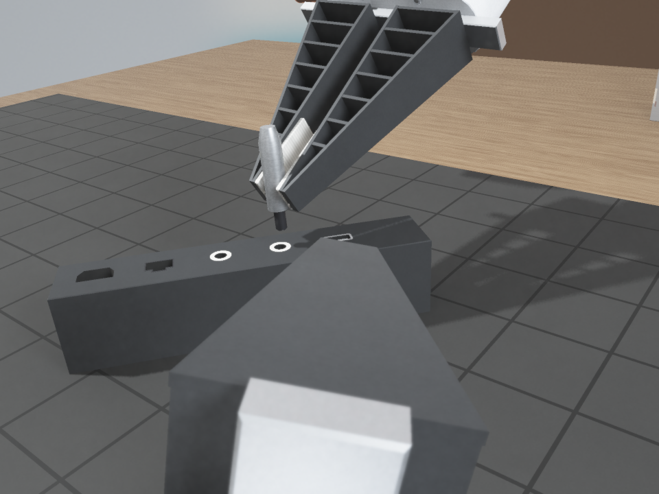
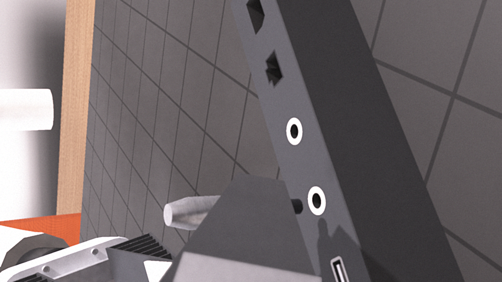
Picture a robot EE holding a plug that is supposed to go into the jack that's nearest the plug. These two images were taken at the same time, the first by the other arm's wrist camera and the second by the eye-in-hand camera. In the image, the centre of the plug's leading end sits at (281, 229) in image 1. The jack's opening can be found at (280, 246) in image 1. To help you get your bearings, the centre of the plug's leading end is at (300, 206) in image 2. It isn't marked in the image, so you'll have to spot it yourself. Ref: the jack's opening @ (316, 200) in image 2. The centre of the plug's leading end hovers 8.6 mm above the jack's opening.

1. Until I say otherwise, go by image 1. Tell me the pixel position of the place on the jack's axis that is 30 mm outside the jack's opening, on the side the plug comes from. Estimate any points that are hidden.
(274, 188)
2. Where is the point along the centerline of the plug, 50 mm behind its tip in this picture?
(267, 126)
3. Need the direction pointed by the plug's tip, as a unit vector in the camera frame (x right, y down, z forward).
[0.10, 0.90, 0.42]
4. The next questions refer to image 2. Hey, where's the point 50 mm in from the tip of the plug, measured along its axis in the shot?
(168, 214)
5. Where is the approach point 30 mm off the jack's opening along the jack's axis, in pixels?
(244, 209)
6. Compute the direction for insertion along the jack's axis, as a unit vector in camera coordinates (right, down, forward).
[0.87, -0.04, 0.50]
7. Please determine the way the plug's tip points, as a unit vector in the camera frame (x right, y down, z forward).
[0.86, 0.01, 0.52]
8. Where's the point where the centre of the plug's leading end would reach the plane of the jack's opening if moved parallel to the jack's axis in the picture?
(319, 204)
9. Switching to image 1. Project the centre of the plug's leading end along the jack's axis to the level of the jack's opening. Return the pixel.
(283, 245)
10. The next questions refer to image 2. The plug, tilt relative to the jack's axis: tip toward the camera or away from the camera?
away
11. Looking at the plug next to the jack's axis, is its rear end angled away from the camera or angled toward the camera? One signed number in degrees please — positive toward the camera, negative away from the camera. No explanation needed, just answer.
2
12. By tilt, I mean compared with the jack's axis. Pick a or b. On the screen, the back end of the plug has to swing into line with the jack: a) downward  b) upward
a
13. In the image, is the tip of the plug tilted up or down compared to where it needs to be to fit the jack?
down
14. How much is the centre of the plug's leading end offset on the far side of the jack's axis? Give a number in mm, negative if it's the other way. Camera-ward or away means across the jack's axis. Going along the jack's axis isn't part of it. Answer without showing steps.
-1.6
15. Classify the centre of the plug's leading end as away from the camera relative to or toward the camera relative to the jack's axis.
toward
